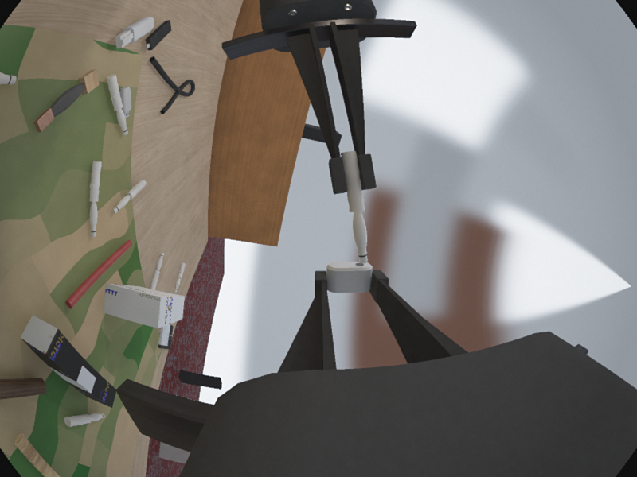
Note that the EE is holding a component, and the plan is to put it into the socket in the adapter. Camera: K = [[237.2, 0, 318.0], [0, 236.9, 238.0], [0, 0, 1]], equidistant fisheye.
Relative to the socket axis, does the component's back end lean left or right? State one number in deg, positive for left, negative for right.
+10
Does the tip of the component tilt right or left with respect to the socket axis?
Right
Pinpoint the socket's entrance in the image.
(359, 264)
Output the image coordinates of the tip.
(363, 262)
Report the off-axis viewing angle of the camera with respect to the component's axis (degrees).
70
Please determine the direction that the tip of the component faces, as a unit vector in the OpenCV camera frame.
[0.16, 0.96, 0.22]
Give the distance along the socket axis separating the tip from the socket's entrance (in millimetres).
1.9
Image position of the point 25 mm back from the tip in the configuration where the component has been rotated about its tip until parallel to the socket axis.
(365, 222)
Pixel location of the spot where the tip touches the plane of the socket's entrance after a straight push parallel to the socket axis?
(363, 265)
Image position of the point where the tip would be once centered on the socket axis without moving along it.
(359, 261)
